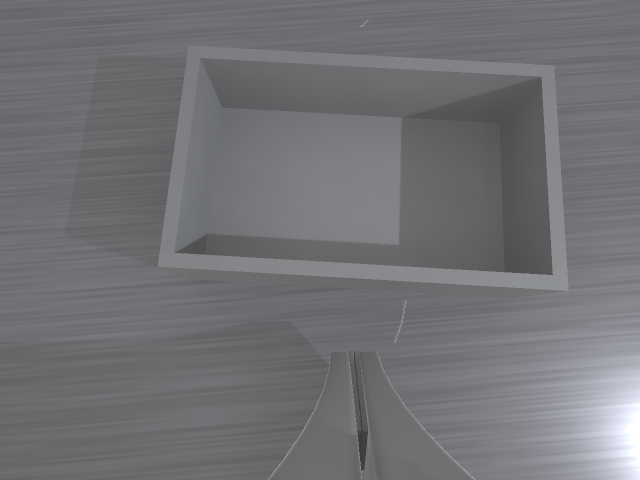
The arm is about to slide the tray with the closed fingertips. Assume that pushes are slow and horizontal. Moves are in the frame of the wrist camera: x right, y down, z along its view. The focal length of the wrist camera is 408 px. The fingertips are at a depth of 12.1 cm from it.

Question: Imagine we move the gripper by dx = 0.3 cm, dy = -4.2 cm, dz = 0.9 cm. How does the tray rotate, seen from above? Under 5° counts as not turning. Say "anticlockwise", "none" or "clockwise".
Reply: none
